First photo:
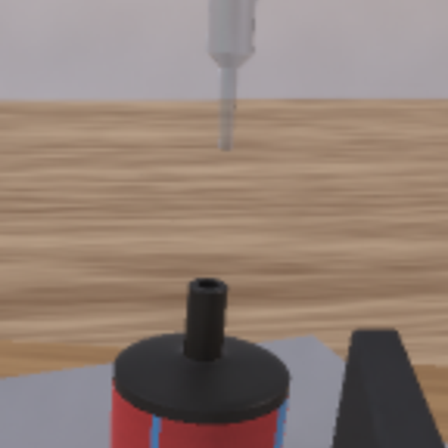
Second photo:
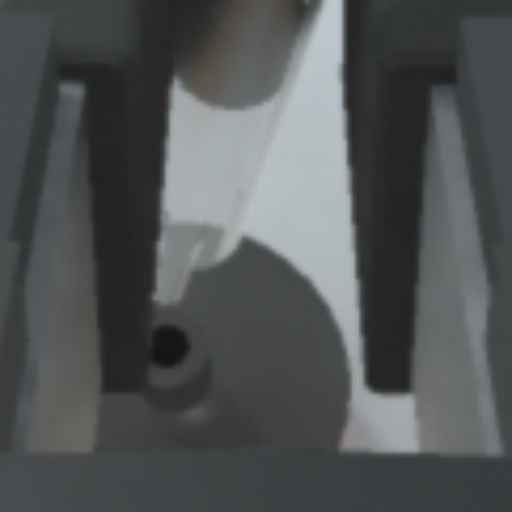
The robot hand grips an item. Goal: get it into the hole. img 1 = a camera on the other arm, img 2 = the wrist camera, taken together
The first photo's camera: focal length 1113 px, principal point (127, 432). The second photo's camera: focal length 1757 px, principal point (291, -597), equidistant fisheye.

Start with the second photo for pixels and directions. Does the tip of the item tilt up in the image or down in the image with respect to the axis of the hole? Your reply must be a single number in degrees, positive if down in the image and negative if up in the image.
5

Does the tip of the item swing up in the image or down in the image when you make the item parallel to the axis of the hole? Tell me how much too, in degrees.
5° up

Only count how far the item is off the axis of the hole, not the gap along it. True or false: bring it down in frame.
False

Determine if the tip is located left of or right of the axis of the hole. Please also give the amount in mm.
1.4 mm right

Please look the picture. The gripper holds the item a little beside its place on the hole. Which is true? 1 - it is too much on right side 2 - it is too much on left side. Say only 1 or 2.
1

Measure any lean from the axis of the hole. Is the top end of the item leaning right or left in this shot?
Right.

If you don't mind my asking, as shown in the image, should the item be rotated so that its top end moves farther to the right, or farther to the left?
Its top end should move 7° farther to the left.
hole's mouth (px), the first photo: (208, 284)
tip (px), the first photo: (225, 148)
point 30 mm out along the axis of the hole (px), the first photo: (218, 148)
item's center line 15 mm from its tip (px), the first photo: (229, 72)
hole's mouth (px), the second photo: (166, 346)
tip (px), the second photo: (166, 288)
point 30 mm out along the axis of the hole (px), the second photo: (150, 278)
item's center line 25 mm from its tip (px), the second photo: (194, 187)
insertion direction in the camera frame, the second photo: [-0.02, 0.68, 0.74]
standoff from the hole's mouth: 29.9 mm
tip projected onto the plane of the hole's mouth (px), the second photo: (179, 354)
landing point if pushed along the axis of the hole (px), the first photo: (214, 283)

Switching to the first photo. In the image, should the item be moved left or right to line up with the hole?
Left

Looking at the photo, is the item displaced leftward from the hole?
No

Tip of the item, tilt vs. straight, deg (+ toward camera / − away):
9°

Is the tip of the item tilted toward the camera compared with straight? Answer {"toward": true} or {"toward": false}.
{"toward": true}
